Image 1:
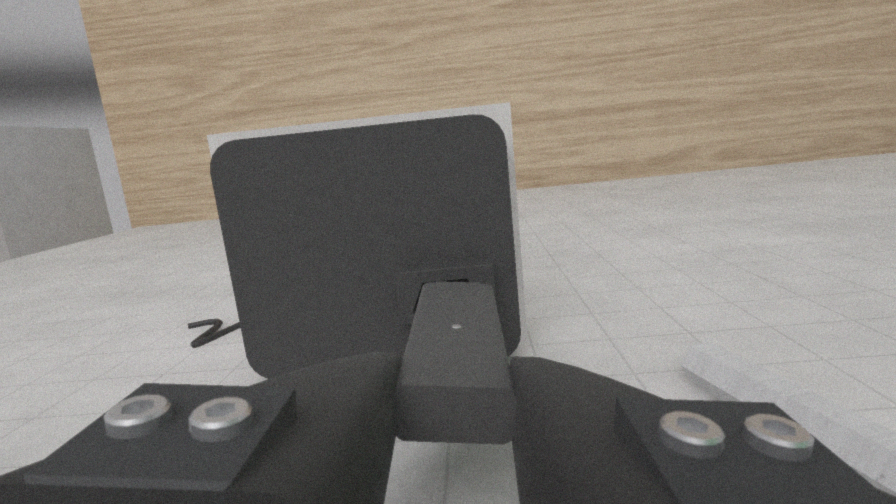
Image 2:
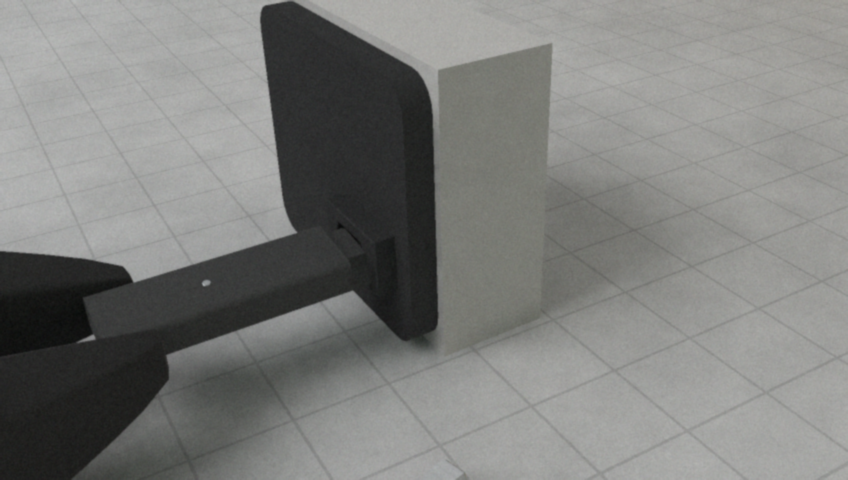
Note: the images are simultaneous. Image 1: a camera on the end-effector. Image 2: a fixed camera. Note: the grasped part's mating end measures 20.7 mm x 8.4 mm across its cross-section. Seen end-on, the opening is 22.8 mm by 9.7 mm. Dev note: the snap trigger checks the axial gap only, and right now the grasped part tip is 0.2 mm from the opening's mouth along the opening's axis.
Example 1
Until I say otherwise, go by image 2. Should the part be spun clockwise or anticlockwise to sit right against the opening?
anticlockwise
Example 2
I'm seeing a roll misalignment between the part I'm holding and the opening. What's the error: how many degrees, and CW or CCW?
7° CW
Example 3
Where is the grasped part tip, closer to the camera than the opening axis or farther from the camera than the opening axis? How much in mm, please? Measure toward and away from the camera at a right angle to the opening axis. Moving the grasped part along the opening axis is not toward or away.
3 mm closer
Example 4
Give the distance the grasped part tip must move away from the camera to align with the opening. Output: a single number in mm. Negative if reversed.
3
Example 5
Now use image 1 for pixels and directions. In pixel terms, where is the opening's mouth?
(446, 295)
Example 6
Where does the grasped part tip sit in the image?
(457, 294)
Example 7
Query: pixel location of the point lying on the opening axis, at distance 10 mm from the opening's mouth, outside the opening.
(445, 305)
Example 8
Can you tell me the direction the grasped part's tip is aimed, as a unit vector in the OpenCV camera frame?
[0.03, -0.21, 0.98]
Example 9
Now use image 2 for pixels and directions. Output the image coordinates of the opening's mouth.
(350, 246)
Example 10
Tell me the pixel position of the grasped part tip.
(355, 251)
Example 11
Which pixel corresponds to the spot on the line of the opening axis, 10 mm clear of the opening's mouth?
(318, 256)
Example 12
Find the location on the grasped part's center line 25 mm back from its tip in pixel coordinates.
(272, 278)
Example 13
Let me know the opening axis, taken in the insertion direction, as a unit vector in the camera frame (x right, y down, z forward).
[0.86, -0.29, 0.43]
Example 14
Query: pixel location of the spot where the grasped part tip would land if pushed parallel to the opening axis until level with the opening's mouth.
(355, 251)
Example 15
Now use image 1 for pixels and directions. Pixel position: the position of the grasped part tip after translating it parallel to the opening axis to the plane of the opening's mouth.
(457, 294)
